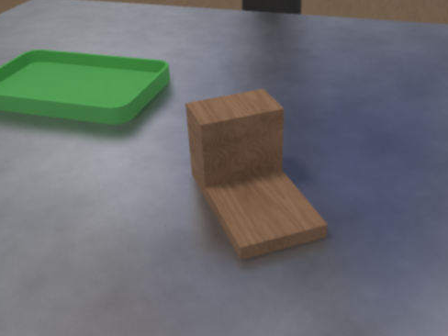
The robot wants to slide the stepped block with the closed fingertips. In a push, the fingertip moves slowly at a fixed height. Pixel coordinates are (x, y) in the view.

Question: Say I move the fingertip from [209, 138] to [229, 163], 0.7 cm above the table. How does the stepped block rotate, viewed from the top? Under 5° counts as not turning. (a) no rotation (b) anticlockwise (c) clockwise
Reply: a
